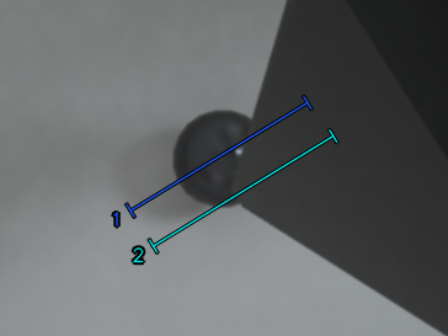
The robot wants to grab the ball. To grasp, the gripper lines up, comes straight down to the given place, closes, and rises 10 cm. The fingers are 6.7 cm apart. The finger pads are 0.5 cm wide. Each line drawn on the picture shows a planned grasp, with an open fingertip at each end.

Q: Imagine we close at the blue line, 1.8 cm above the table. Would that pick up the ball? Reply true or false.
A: true
